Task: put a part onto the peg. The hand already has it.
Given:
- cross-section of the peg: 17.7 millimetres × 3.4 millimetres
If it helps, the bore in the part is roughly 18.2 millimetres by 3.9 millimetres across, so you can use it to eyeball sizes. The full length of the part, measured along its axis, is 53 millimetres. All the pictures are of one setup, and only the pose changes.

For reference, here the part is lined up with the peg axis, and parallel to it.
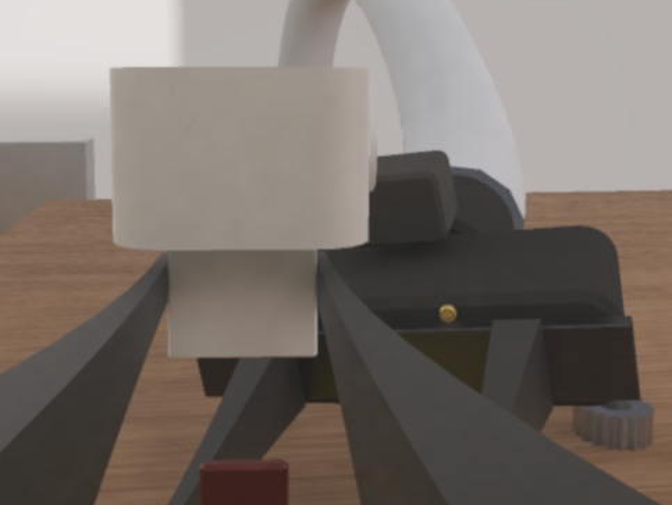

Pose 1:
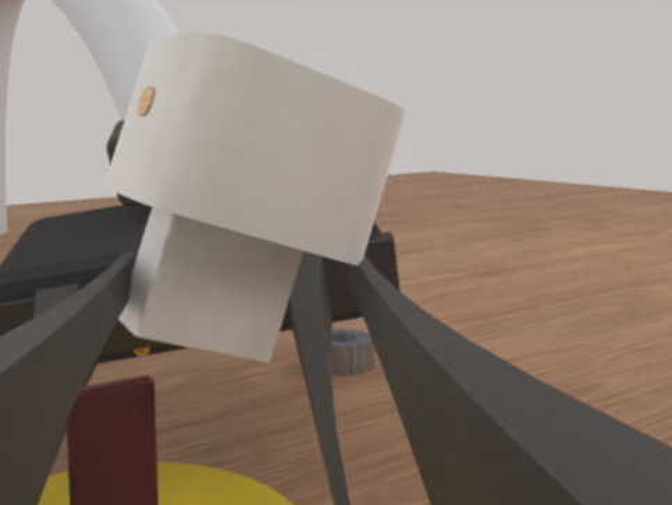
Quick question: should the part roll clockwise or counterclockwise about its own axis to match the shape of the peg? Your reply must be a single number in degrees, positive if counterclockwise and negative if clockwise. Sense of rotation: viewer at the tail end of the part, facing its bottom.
1

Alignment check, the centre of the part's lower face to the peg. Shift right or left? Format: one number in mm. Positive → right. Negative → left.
-16.1

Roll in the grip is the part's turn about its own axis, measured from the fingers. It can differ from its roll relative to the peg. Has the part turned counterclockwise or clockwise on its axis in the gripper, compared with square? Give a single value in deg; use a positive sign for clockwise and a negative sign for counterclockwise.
-25

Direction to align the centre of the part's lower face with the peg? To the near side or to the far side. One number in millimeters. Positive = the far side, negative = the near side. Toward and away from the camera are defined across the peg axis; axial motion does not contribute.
6.2

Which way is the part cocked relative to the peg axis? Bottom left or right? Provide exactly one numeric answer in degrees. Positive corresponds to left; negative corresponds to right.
19
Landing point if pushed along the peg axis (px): (195, 387)

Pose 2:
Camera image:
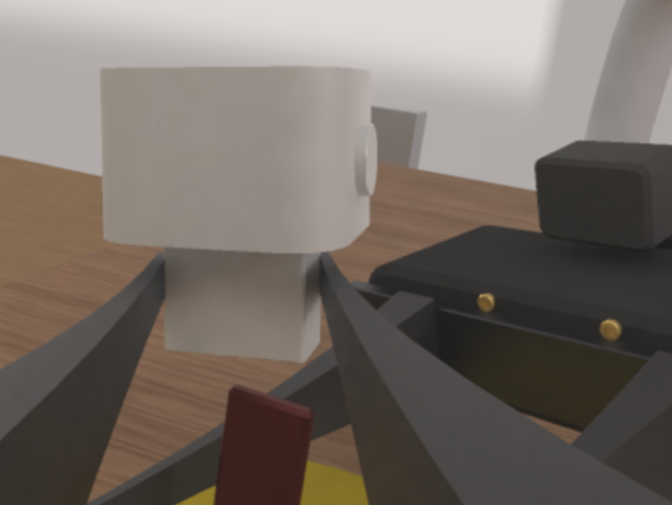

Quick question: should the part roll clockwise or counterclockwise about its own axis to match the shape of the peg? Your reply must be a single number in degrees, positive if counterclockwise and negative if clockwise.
-9

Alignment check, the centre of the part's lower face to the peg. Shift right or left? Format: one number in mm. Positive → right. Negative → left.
6.6

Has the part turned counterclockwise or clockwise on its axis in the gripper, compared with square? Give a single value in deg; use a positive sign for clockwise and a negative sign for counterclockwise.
17

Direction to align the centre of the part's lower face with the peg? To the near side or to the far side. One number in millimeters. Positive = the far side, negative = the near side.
-6.2

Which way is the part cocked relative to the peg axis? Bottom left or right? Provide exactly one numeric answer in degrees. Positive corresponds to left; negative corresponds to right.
-8
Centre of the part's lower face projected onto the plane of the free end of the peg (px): (239, 379)

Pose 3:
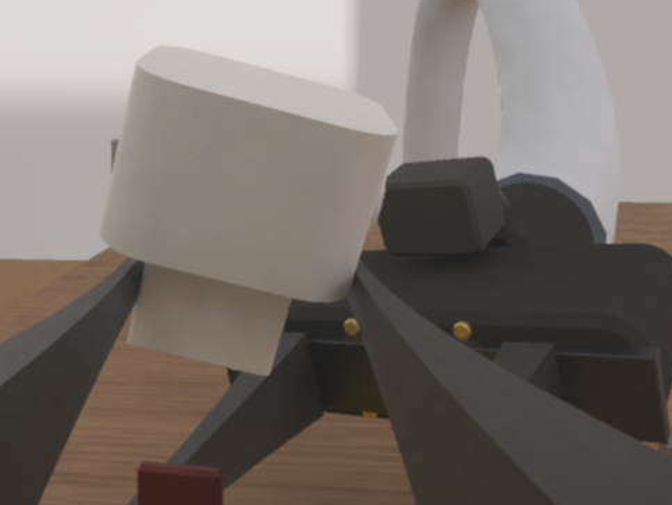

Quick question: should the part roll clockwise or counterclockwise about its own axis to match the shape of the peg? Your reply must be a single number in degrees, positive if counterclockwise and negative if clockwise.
-13

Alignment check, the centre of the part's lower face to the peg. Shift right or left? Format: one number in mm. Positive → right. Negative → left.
-4.6

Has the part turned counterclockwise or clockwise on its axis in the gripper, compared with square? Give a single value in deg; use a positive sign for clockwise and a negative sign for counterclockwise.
1

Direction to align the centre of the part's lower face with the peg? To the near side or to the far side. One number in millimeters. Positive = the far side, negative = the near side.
-1.7

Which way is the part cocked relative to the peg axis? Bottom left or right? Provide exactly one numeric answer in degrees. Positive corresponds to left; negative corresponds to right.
14
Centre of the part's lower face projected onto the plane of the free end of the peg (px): (202, 460)

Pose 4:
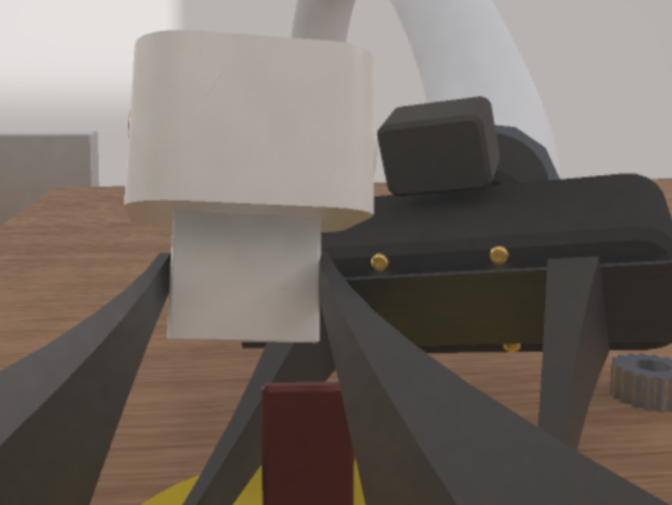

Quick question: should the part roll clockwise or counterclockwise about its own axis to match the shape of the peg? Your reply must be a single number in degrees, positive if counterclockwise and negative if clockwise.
-7

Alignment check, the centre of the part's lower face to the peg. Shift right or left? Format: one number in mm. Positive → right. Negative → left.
12.7

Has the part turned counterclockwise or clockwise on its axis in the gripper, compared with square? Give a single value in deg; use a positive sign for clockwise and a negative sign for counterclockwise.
-7

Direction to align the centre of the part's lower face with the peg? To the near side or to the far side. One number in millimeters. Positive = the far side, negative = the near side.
-1.9

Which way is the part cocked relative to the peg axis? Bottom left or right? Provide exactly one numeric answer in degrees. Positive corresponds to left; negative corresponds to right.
2
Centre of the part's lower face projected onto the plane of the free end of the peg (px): (241, 380)

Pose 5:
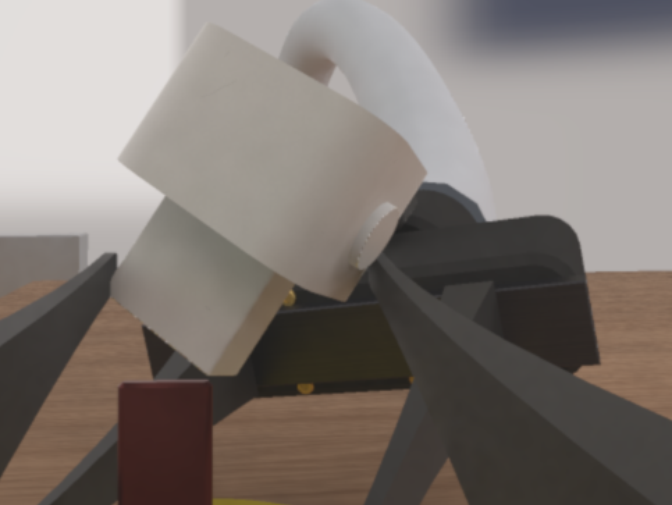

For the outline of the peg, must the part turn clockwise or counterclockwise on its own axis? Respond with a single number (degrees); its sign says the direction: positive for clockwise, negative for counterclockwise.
-24

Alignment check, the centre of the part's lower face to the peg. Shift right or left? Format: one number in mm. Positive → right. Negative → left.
-0.7

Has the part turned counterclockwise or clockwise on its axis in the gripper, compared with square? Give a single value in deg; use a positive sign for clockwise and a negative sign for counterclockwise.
25

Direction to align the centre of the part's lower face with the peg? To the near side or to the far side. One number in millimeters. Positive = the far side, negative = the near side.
-3.5

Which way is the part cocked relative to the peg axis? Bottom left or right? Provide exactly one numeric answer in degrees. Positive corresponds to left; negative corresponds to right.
33
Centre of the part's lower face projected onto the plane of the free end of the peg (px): (169, 376)
